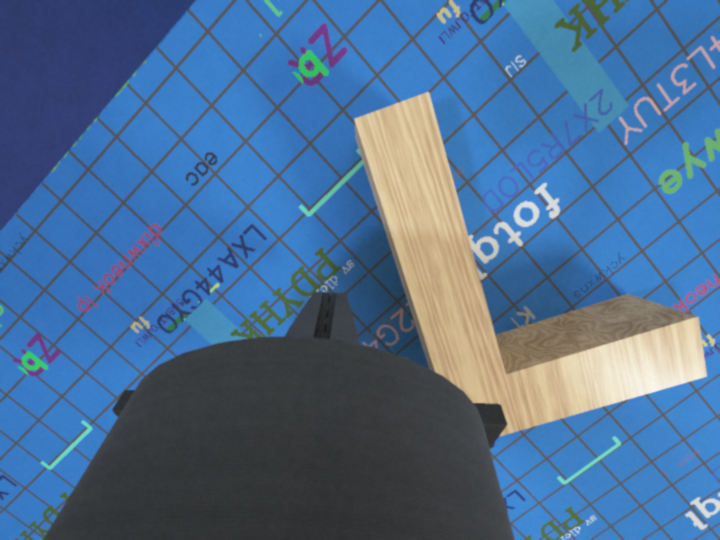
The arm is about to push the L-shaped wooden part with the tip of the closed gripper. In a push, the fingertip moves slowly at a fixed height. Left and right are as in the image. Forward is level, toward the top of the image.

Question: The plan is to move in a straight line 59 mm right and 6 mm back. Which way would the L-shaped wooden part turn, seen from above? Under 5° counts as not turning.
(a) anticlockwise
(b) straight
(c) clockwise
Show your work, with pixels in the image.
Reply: The push goes from (330, 298) to (481, 314).
In the image, it goes mostly right.
The center of mass is at (488, 308). Projected to the push's height, it's at (496, 314).
The push's line passes through the center of mass.
Pushing right, through the center of mass, slides it with almost no turn.
Answer: b

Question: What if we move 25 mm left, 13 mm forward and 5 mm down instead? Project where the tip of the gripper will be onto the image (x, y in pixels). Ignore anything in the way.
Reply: (267, 264)
